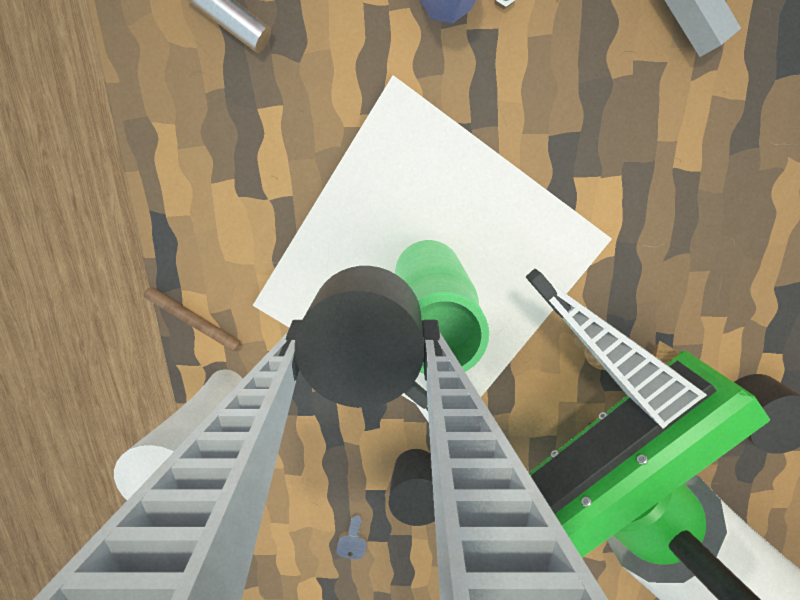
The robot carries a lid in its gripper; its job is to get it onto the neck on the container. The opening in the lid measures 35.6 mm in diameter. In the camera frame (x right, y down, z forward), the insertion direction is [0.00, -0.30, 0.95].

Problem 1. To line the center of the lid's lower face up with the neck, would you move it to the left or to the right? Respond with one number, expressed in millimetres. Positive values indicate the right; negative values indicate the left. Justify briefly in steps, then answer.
Leading end at (366, 317), neck at (443, 337)
Gap along the axis ≈ 2.0 mm
Pushed straight on, it lands at (367, 316)
Its miss has a component of 75.9 px to the left
Scale that way ≈ 2.7 px/mm
Offset = 75.9 / 2.7 = 28.1 mm
Final answer: 28.1

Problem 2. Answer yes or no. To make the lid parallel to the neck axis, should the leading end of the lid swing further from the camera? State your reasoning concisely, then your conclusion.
Leading end at (366, 317)
20 mm back along its center line: (361, 341)
If it were straight, that would be at (362, 339)
The difference has a component of 2.3 px further from the camera
At about 2.89 px/mm, that's 2.3 / 2.89 = 0.8 mm
Its rear end leans asin(0.8 / 20) = 2° that way, so its leading end points nearer to the camera
Final answer: Yes

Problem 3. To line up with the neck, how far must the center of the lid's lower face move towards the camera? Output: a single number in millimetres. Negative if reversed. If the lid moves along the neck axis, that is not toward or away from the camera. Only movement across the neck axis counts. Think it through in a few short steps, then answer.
Leading end at (366, 317), neck at (443, 337)
Gap along the axis ≈ 2.0 mm
Pushed straight on, it lands at (367, 316)
Its miss has a component of 23.6 px nearer to the camera
Scale that way ≈ 2.52 px/mm
Offset = 23.6 / 2.52 = 9.4 mm
Final answer: -9.4
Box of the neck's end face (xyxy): [399, 295, 487, 376]
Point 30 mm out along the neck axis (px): (452, 374)
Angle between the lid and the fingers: 10°
